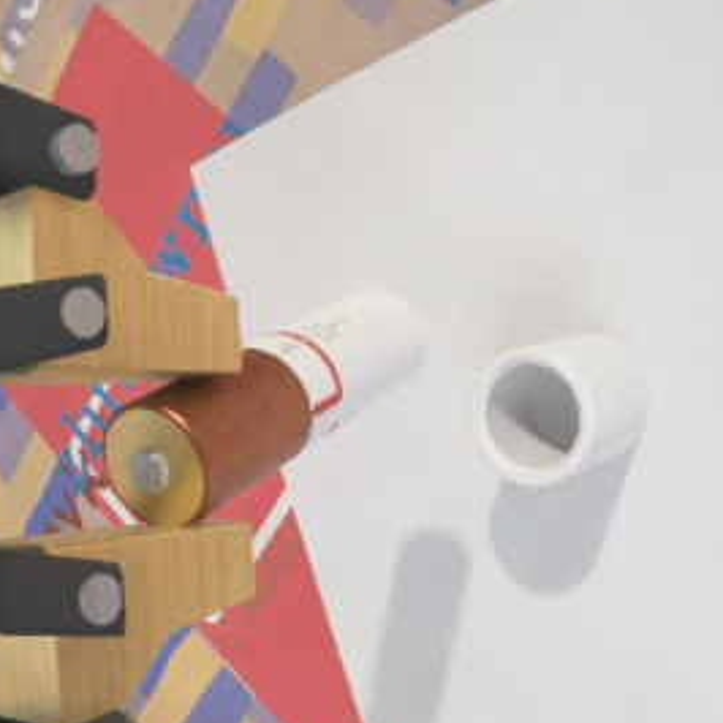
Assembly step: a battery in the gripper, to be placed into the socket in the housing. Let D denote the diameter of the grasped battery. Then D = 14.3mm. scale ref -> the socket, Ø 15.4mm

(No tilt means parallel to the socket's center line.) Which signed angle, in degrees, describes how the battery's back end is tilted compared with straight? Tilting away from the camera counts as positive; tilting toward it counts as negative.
-3°

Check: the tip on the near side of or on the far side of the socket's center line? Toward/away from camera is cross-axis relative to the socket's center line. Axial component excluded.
Far side

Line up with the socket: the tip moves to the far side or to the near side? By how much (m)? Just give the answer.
0.010 m to the near side
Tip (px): [380, 339]
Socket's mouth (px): [528, 418]
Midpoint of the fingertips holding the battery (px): [199, 449]
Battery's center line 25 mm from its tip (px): [282, 394]
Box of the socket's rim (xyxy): [482, 365, 576, 469]
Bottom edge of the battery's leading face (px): [397, 387]
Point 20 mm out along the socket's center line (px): [458, 441]
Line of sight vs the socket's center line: 29°
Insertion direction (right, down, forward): [0.57, -0.18, 0.80]

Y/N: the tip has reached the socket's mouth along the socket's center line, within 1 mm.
No
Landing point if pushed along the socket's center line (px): [443, 328]
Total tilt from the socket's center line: 11°
